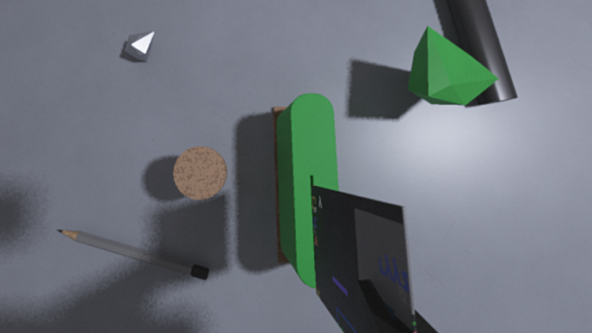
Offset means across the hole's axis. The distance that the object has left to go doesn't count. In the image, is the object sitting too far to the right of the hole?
No
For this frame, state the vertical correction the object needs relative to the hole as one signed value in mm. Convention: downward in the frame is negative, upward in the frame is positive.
+4 mm
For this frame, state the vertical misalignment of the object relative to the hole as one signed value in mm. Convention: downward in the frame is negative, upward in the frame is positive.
-4 mm
